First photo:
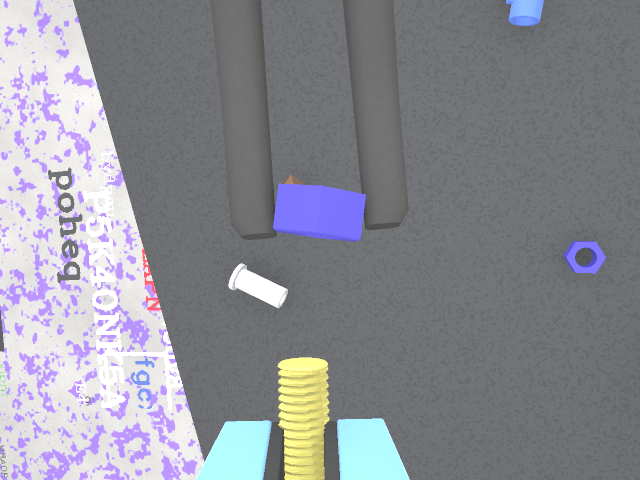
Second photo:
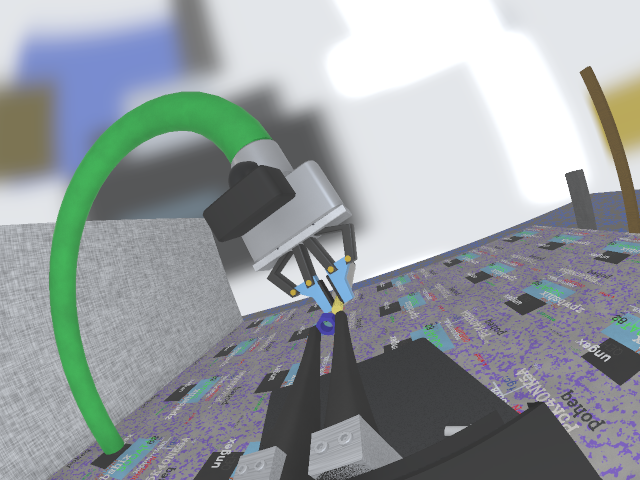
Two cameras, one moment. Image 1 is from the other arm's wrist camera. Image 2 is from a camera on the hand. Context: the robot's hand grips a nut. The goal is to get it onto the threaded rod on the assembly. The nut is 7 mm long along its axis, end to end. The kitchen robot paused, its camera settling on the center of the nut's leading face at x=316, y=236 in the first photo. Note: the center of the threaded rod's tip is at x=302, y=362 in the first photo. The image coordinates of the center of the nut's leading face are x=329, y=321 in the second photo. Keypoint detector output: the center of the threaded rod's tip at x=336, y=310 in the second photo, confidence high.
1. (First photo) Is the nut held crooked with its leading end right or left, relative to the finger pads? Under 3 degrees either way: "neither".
left
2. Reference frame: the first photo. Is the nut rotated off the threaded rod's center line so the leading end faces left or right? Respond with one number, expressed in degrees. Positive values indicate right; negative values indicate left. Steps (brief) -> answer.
Leading end at x=316, y=236
10 mm back along its center line: x=324, y=171
If it were straight, that would be at x=315, y=170
The difference has a component of 9.3 px right
At about 6.54 px/mm, that's 9.3 / 6.54 = 1.4 mm
Its tail end leans asin(1.4 / 10) = 8° that way, so its leading end points left
=> -8
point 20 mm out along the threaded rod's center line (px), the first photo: x=300, y=232
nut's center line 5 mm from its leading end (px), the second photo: x=327, y=325
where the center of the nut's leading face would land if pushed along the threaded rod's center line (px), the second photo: x=332, y=310
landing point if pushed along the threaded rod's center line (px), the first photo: x=319, y=364
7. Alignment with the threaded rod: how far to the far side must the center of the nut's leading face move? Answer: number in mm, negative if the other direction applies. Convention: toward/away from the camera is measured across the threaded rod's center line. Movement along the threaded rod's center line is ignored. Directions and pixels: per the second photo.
-0.9
